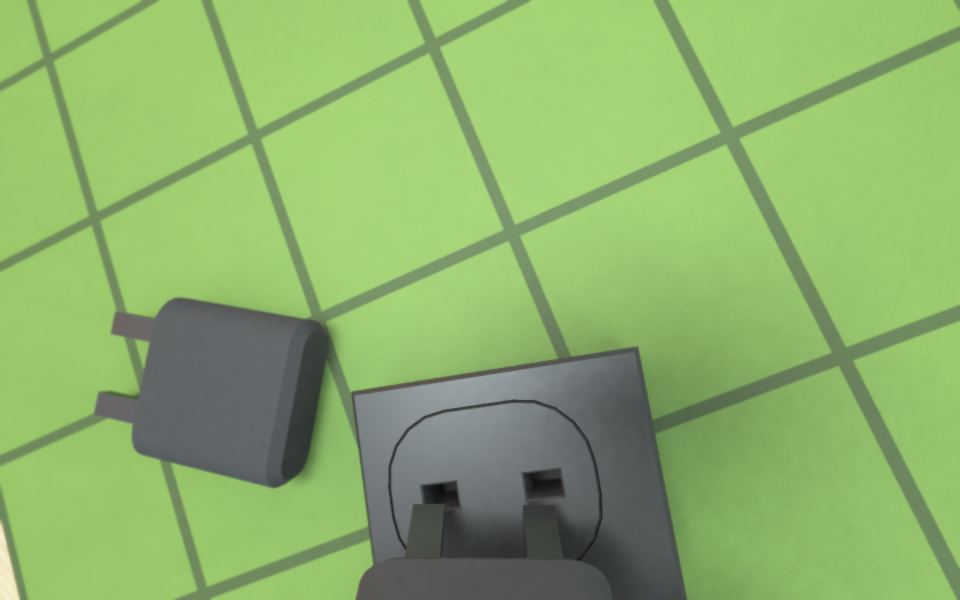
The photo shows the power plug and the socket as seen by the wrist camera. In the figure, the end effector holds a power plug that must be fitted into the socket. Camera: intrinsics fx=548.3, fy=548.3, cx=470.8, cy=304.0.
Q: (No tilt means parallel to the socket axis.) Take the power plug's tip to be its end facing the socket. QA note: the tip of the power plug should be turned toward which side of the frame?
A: Right

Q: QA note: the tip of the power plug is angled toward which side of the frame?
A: Left

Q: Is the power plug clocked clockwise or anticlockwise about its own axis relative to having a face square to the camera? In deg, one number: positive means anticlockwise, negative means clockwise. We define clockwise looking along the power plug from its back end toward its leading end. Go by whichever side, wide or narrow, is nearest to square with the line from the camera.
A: 0.0

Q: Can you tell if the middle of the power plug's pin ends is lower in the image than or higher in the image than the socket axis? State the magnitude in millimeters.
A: Lower, 3.1 mm

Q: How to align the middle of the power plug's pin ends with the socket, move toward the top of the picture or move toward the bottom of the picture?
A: Up

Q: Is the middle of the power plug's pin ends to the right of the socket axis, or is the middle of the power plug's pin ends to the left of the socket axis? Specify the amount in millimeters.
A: Left, 1.0 mm

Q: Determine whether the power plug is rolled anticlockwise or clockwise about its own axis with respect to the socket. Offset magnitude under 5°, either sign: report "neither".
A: Clockwise

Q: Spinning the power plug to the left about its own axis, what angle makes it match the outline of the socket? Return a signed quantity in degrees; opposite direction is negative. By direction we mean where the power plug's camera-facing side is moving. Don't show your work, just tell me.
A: 11.8

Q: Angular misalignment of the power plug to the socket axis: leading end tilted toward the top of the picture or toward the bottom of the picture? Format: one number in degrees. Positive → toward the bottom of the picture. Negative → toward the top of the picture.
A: -29.6
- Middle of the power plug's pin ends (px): [483, 510]
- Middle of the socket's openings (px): [490, 490]
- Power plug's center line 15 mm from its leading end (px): [483, 573]
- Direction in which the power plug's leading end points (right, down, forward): [0.02, -0.41, 0.91]
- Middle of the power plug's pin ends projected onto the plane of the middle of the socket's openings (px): [486, 505]
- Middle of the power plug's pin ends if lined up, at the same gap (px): [488, 494]
